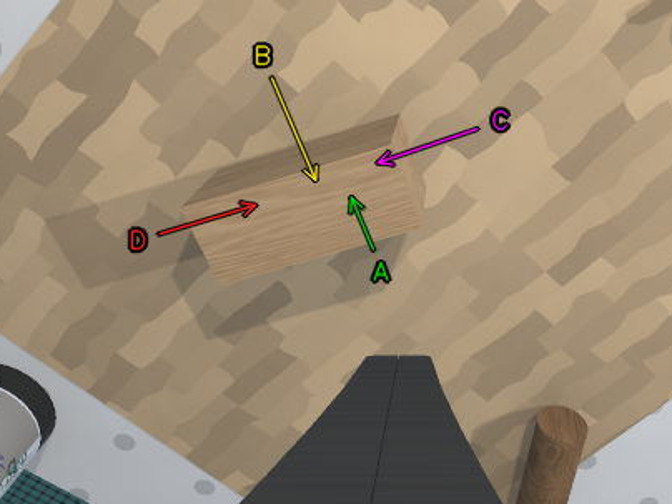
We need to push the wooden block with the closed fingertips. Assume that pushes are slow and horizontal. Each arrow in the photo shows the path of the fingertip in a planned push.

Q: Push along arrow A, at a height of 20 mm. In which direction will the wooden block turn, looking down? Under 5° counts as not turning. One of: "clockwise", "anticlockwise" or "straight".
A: anticlockwise
